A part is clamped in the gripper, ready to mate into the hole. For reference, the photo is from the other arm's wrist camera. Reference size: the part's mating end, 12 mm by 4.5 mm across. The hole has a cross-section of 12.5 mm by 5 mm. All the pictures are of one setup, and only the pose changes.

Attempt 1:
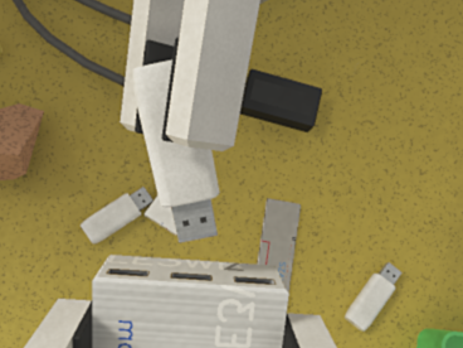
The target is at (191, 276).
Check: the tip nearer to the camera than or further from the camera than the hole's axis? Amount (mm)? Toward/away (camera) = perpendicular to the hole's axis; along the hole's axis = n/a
nearer, 1.4 mm
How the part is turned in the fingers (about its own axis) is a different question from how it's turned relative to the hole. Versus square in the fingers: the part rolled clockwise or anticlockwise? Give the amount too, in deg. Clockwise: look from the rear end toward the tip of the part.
clockwise, 30°
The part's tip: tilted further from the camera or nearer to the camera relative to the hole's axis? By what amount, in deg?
further, 4°
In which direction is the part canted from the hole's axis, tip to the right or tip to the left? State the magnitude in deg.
right, 15°
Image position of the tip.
(198, 237)

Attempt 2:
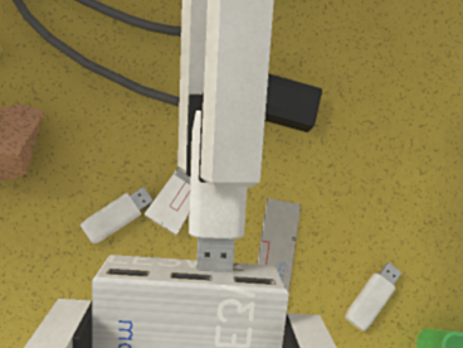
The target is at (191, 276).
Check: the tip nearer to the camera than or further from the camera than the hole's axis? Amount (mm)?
further, 7.8 mm
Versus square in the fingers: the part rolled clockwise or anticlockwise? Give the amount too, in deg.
clockwise, 18°
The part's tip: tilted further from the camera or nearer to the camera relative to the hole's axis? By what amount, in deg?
0°
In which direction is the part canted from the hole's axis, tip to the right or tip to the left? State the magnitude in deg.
right, 1°
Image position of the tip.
(214, 269)

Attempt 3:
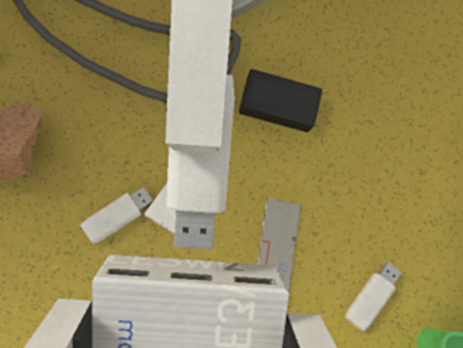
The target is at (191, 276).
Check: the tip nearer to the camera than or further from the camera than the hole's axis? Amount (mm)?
0.0 mm
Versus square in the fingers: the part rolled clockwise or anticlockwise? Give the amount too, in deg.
0°
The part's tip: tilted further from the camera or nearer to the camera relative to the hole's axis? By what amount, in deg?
0°
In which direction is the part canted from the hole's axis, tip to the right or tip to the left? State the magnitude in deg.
0°
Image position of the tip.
(193, 246)

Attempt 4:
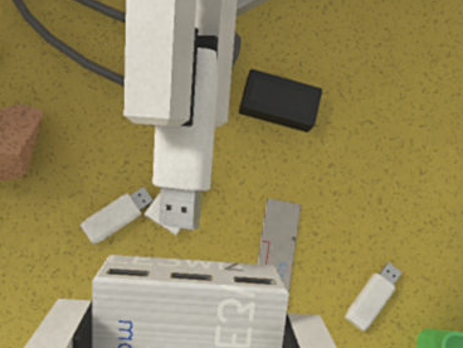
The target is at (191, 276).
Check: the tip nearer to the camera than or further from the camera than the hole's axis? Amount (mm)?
further, 0.4 mm
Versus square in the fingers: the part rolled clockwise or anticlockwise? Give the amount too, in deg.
0°
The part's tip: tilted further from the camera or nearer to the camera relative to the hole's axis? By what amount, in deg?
nearer, 3°
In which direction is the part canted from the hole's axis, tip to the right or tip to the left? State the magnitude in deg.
0°
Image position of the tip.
(178, 226)

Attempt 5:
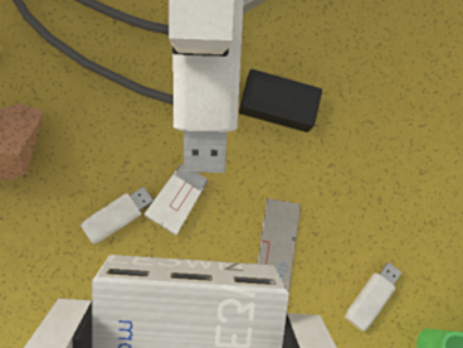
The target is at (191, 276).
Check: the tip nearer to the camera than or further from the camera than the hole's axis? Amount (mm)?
nearer, 2.3 mm
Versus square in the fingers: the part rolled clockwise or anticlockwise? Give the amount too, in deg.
0°
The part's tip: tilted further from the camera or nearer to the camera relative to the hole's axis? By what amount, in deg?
further, 7°
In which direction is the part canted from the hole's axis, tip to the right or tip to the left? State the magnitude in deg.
right, 3°
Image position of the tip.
(204, 170)
